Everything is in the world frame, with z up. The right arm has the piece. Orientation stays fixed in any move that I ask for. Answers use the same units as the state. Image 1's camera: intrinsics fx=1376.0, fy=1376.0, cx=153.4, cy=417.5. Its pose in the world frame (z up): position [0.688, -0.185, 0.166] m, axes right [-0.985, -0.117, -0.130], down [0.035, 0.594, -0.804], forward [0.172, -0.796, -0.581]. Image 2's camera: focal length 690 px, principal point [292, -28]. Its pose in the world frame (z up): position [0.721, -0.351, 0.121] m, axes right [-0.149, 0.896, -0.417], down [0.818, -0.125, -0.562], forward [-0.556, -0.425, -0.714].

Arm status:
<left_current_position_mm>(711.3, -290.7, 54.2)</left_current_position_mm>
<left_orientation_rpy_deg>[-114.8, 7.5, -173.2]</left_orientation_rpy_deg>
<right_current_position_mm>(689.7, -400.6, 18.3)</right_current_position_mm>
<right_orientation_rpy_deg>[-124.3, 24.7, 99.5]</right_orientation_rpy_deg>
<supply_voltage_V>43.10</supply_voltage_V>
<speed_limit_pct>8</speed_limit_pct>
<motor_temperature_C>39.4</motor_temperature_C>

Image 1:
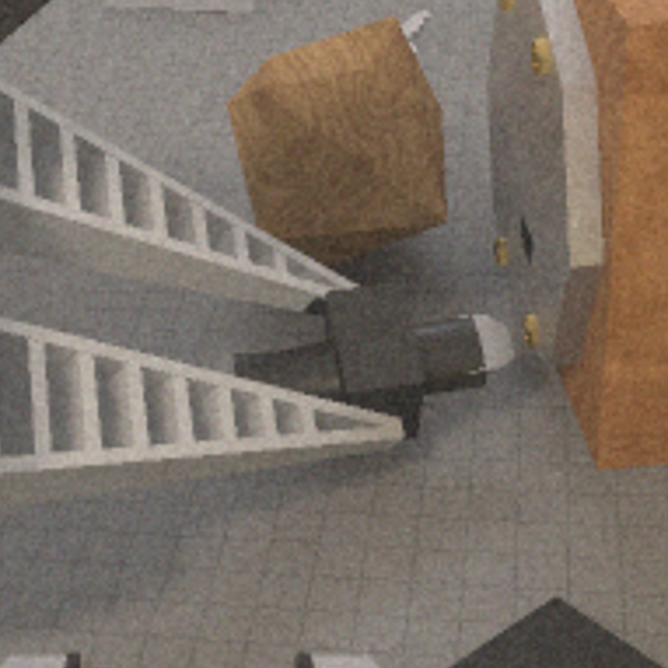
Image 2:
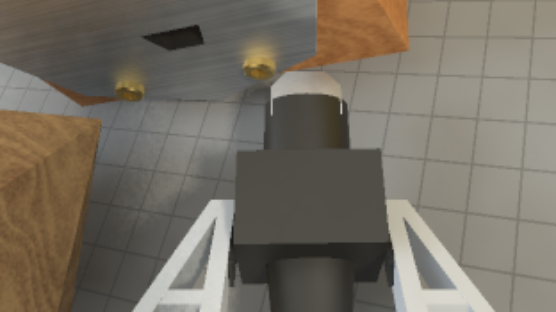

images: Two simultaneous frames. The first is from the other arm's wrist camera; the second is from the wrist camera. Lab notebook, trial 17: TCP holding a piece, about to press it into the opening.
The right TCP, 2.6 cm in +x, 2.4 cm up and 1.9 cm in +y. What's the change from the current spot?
(26.0, 19.0, 24.0)
